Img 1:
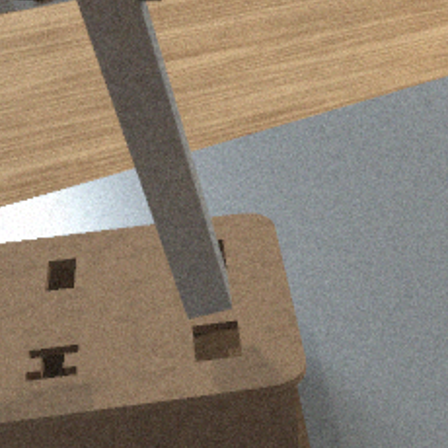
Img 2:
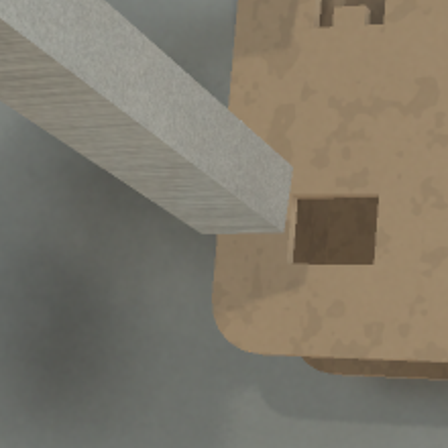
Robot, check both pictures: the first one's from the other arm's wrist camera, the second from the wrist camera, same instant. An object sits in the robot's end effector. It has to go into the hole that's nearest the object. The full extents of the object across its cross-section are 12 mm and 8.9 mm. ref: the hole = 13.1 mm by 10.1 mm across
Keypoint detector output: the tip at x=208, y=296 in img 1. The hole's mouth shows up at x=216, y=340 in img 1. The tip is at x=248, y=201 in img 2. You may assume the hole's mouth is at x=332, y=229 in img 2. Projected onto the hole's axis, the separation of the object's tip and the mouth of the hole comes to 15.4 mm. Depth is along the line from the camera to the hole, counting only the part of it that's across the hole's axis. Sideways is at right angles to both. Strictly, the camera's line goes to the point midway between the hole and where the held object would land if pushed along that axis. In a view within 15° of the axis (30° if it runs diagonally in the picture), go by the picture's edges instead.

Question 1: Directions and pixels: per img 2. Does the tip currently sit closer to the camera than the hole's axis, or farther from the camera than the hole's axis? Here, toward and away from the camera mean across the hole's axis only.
Farther
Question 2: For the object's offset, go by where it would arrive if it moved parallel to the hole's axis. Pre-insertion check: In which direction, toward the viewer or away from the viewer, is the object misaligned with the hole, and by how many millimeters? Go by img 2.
Away from the viewer, 5.3 mm
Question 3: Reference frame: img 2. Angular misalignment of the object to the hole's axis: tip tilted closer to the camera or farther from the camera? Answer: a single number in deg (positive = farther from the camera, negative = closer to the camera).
-7
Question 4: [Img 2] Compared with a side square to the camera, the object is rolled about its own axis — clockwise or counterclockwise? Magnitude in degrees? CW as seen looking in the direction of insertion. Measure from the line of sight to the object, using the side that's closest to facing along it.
34° counterclockwise
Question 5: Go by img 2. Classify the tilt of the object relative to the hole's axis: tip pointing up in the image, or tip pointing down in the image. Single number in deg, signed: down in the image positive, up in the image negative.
5
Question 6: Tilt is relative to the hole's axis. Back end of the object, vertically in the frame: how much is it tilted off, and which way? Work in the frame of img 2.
5°, up
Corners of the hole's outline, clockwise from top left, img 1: x=191, y=326, x=237, y=320, x=242, y=355, x=195, y=362
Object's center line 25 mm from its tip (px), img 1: x=174, y=190
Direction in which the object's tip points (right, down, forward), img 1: [0.17, 0.68, 0.71]
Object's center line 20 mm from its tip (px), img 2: x=165, y=138
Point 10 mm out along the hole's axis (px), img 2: x=305, y=213
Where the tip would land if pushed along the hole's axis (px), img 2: x=293, y=227
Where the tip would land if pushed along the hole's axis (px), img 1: x=217, y=357
